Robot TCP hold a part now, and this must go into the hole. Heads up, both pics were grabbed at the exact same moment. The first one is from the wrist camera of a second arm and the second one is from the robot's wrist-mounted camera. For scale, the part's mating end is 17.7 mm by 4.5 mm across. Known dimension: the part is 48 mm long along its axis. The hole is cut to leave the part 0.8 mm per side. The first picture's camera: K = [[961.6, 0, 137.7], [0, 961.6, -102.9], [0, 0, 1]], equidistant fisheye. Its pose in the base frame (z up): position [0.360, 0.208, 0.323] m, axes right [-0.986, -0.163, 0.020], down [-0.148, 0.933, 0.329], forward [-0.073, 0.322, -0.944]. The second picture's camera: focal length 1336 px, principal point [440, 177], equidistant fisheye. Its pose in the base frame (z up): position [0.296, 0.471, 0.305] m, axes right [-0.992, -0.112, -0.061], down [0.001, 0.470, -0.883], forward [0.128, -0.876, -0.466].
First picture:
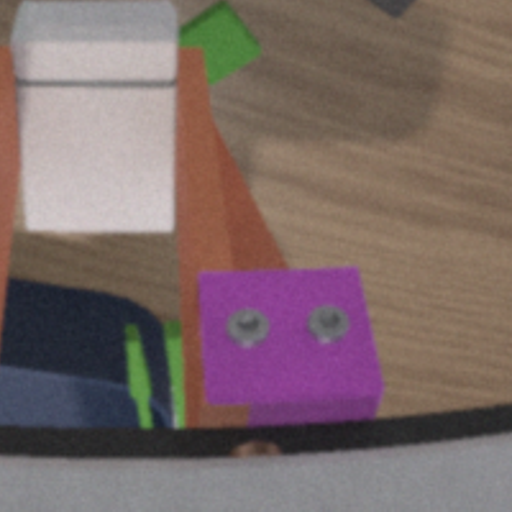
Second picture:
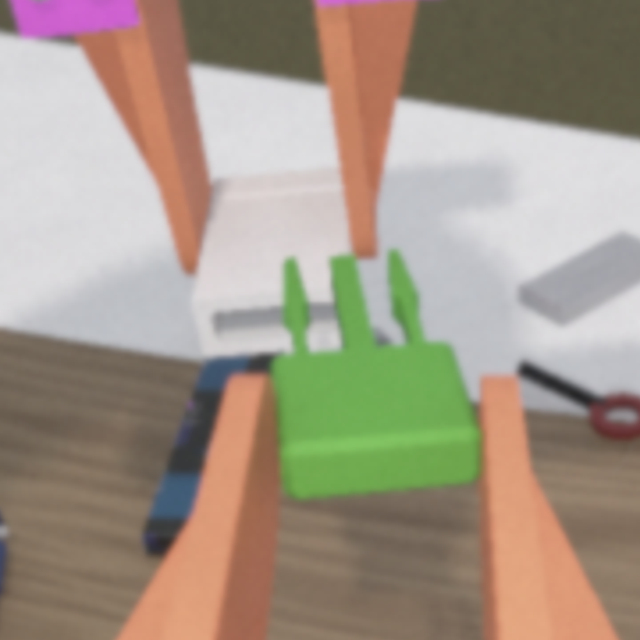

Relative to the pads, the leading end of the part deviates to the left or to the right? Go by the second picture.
Left
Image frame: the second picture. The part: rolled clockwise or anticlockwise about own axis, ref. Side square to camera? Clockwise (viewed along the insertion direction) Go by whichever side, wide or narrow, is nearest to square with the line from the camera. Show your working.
Across its leading end, its midline runs from [284, 272] to [399, 263]
Square to the camera, that would run from [285, 279] to [399, 256]
So it's rolled about 8° clockwise
=> Clockwise
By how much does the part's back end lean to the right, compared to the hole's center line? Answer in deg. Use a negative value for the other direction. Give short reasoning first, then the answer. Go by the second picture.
Leading end at [342, 267]
30 mm back along its center line: [365, 381]
If it were straight, that would be at [341, 408]
The difference has a component of 22.7 px to the right
At about 8.45 px/mm, that's 22.7 / 8.45 = 2.7 mm
Its back end leans asin(2.7 / 30) = 5° that way, so its leading end points to the left
=> 5
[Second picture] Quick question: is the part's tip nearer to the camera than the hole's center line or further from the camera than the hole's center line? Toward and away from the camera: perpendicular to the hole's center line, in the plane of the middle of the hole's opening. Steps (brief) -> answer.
The second picture: leading end at [342, 267], hole at [275, 322]
The first picture: leading end at [175, 327], hole at [100, 210]
Let g be the gap along the axis, d the offset away from the second picture's camera, and s the offset to the right in the second picture
s ≈ 9.3 mm
In the second picture it looks -8.2 mm out along the axis: 0.59 g + 0.8 d - 0.03 s = -8.2
In the first picture it looks 19.9 mm out along the axis: 0.76 g - 0.64 d - 0.08 s = 19.9
Solving: g = 11.6 mm, d = -18.5 mm
=> Nearer
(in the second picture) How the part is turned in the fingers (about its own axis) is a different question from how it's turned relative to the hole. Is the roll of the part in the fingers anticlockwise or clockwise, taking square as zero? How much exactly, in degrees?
0 deg
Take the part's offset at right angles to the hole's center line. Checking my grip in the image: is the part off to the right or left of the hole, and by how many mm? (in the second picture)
Right, 9.3 mm
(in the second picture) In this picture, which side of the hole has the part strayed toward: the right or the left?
It has strayed toward the right.
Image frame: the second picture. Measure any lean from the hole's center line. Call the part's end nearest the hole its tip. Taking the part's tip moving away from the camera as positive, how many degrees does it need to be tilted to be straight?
-8°
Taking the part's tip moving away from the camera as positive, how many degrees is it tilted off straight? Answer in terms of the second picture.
8°
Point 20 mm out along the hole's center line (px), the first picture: [102, 292]
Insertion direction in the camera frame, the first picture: [0.00, -0.93, -0.37]
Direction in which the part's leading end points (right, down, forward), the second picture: [-0.16, -0.38, 0.91]
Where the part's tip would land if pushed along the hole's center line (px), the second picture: [342, 223]
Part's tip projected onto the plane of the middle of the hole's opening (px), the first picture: [177, 278]
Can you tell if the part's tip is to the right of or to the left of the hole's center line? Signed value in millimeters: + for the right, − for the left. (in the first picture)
12.3
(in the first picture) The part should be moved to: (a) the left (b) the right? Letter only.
a
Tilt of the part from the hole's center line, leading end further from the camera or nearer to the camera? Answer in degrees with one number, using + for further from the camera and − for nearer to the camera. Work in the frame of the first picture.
7
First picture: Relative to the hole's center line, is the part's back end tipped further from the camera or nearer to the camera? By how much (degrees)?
Nearer, 7 deg
